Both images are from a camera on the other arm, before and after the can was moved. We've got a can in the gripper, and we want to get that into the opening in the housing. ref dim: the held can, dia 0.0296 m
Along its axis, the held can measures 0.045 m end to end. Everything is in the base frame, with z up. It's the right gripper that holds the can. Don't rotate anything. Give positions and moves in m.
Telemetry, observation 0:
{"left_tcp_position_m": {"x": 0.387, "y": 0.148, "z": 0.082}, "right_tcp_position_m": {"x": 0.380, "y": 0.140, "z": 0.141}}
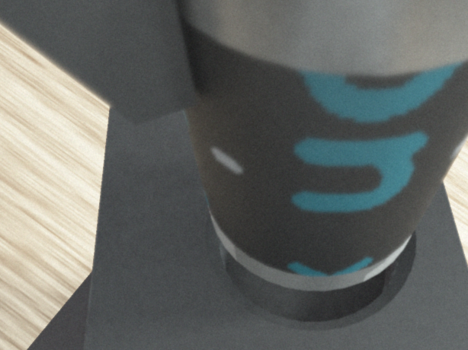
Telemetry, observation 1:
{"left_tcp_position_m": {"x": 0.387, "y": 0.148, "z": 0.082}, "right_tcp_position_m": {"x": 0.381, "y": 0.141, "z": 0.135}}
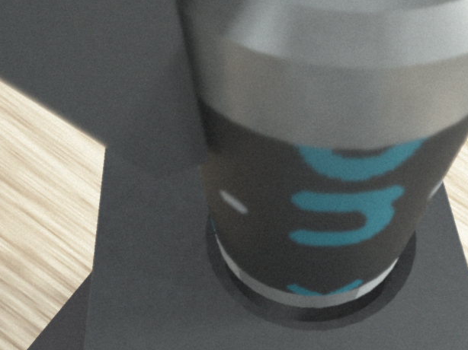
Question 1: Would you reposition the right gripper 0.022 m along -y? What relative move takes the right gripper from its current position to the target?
{"x": 0.000, "y": -0.022, "z": 0.000}
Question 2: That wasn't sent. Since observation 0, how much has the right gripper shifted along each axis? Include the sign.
{"x": 0.001, "y": 0.001, "z": -0.006}
